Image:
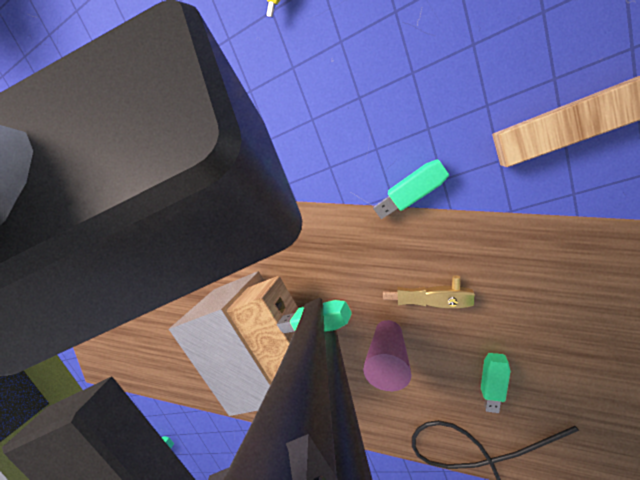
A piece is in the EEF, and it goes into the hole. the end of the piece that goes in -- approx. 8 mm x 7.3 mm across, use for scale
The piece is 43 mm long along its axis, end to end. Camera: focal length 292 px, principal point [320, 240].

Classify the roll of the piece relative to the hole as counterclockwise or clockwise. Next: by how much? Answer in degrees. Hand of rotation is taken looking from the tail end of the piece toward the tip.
Can't tell exactly from this view: probably between 3.0° clockwise and 29.0° counterclockwise. I'd look again from closer, or from another side.
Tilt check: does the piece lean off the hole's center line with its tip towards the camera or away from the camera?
away
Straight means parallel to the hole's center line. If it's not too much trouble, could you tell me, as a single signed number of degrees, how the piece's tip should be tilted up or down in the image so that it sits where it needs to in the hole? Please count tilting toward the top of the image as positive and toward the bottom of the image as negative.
-4.5°
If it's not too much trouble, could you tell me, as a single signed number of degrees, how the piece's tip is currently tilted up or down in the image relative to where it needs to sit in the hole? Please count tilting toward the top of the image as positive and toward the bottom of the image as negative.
+4.5°
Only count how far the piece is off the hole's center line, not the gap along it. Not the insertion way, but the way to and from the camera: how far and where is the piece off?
4.9 mm too close to the camera
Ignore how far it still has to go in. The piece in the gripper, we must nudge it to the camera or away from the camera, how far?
Away from the camera, 4.9 mm.
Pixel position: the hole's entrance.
[280, 305]
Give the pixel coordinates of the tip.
[282, 325]
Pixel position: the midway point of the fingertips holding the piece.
[320, 313]
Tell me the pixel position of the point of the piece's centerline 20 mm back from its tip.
[310, 319]
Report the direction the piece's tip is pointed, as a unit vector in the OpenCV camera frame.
[-0.81, 0.29, 0.50]
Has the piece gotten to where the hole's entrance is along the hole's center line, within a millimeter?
yes
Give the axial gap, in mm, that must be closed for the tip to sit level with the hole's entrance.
0.8 mm
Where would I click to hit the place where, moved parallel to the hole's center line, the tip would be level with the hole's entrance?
[281, 325]
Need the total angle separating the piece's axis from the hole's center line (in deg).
9.2
